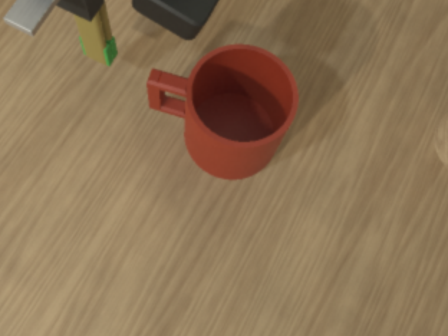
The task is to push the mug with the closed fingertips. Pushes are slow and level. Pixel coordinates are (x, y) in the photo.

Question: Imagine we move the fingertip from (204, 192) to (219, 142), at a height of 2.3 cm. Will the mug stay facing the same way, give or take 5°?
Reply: Yes.
